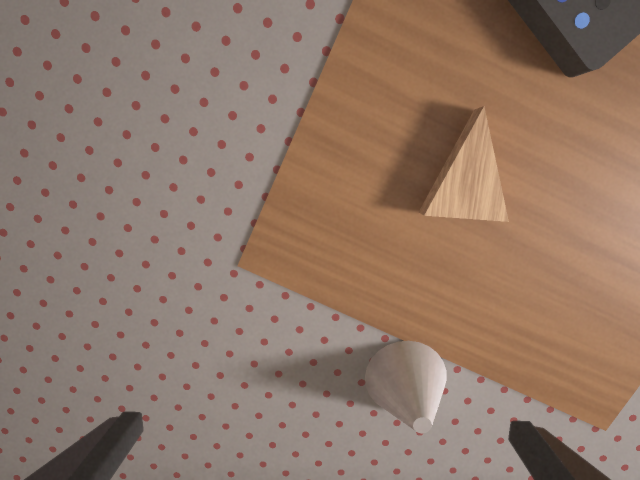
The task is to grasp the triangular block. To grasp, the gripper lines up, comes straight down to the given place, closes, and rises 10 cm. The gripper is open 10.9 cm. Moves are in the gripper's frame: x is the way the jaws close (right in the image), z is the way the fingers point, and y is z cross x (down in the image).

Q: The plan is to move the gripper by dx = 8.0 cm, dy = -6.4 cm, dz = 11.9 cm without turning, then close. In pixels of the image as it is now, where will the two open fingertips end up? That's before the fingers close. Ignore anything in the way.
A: (371, 184) and (562, 187)

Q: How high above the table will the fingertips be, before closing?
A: 0.5 cm

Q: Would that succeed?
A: Yes

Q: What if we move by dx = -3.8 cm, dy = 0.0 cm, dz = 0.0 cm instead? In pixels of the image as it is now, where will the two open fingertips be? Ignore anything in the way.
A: (19, 418) and (380, 427)

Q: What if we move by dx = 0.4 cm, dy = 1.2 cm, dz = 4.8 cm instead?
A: (209, 369) and (461, 374)

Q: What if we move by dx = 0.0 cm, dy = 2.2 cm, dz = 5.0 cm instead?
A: (202, 386) and (448, 391)

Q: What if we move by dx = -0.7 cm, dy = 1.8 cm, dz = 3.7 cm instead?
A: (175, 397) and (442, 403)
